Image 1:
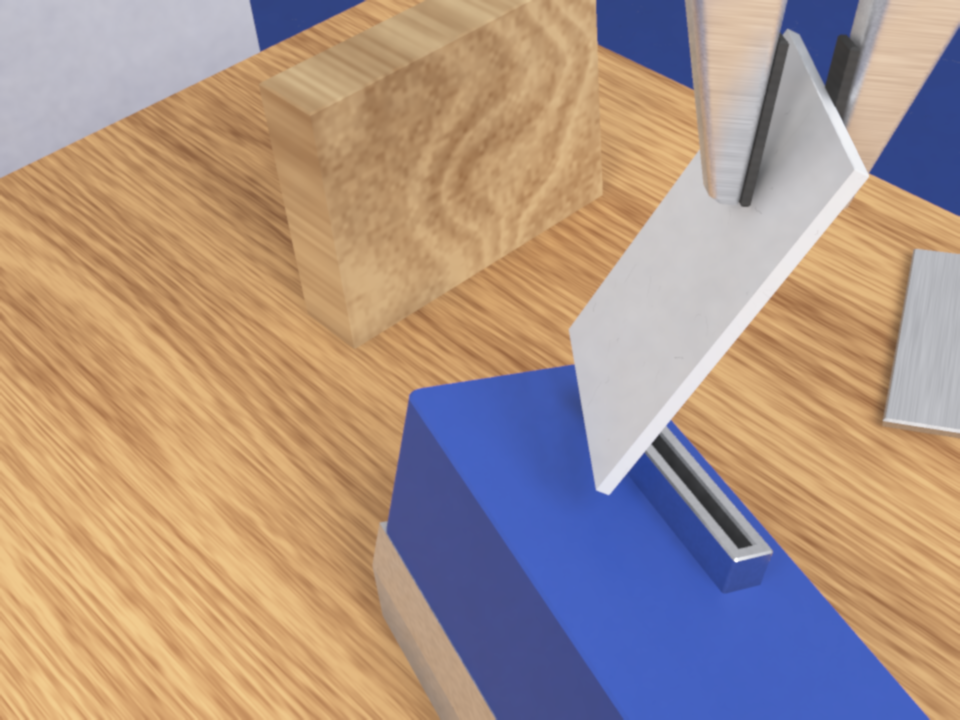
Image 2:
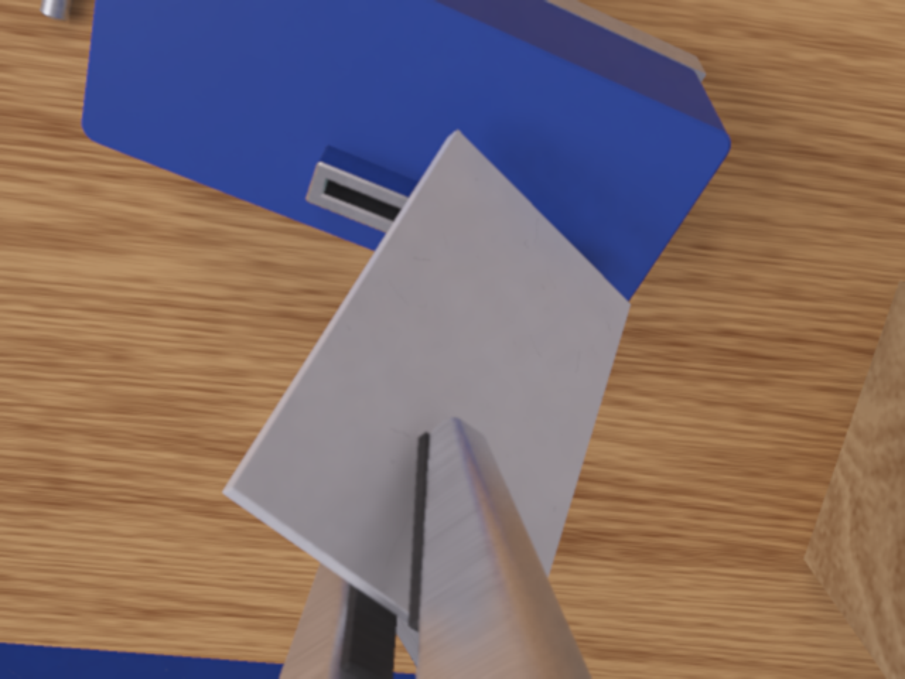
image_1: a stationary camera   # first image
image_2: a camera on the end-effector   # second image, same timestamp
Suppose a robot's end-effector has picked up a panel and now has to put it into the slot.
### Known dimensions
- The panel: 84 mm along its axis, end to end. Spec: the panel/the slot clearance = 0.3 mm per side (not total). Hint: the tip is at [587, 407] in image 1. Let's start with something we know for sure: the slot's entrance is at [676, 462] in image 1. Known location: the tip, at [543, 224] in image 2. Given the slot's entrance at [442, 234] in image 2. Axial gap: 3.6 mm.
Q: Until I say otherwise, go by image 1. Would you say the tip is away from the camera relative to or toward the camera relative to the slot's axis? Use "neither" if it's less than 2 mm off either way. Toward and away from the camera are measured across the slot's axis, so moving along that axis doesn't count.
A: away
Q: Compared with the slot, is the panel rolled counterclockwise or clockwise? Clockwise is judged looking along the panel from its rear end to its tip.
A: clockwise
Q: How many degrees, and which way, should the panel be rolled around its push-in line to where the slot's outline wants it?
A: 21° counterclockwise.
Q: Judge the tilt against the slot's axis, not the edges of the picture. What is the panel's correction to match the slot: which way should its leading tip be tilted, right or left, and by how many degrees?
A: Right, 19 degrees
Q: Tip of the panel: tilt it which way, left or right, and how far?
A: 19° to the right
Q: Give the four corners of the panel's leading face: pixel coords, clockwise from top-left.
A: [568, 329], [579, 334], [608, 495], [595, 490]
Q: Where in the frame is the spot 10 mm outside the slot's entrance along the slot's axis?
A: [688, 425]
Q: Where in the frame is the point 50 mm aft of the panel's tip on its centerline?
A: [720, 234]
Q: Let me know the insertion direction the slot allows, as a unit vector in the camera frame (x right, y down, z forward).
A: [-0.16, 0.81, 0.57]
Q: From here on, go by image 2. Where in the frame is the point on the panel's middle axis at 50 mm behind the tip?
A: [461, 410]
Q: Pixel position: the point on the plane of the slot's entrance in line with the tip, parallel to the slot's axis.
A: [543, 215]
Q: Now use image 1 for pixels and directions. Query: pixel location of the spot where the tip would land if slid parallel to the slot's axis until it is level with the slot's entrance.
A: [583, 420]
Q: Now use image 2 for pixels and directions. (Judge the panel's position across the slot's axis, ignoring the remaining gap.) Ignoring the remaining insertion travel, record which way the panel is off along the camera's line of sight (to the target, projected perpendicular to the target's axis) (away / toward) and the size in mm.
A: Toward, 6.3 mm
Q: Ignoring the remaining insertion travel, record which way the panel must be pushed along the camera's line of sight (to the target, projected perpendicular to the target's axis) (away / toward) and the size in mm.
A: Away, 6.3 mm
